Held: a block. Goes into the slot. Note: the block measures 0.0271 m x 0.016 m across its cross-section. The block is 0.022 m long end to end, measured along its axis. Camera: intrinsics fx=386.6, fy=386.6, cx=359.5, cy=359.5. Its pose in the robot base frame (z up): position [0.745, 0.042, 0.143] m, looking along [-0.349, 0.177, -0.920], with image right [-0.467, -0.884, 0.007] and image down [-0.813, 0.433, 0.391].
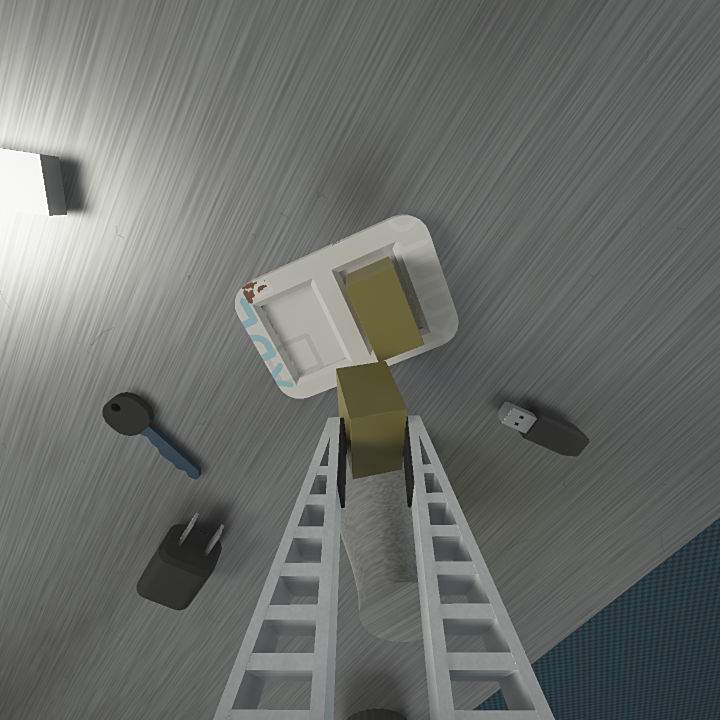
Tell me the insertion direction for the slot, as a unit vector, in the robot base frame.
[0.00, 0.00, -1.00]

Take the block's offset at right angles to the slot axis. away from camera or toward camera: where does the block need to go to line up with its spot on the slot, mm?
toward camera, 11 mm

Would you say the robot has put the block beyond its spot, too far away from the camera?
Yes

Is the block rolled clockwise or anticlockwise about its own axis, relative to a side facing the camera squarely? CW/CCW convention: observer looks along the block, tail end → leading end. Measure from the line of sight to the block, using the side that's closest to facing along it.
clockwise

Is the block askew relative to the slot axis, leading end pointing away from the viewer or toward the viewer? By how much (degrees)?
toward, 12.8°

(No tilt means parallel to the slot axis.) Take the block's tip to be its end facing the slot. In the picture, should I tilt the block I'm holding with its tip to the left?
No

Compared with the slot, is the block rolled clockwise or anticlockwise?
clockwise

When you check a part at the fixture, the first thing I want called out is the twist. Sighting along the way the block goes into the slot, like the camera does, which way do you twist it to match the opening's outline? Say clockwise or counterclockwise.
counterclockwise

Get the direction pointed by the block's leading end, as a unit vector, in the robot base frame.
[0.32, 0.07, -0.94]

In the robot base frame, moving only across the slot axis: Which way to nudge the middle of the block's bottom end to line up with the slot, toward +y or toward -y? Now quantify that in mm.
+y, 12 mm

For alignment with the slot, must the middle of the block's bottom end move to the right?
no

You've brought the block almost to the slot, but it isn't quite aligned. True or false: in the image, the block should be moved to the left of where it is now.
True

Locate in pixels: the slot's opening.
(304, 334)

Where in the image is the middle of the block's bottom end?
(361, 395)

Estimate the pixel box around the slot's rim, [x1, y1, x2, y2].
[259, 285, 346, 379]

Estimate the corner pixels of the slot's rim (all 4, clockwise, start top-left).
(259, 307), (310, 285), (346, 360), (298, 379)

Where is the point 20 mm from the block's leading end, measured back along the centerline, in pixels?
(376, 441)

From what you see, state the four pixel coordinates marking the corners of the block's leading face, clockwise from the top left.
(335, 368), (385, 360), (383, 419), (339, 427)

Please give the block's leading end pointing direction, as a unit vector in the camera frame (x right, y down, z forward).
[-0.22, -0.60, 0.77]

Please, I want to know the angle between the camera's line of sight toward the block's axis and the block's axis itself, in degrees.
44.8°

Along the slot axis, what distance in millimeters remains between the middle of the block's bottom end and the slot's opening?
21 mm

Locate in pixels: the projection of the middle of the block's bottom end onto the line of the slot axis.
(296, 356)

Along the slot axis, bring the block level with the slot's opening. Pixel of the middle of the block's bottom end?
(360, 369)

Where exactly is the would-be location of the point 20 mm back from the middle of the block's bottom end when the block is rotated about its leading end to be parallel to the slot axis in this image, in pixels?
(362, 428)
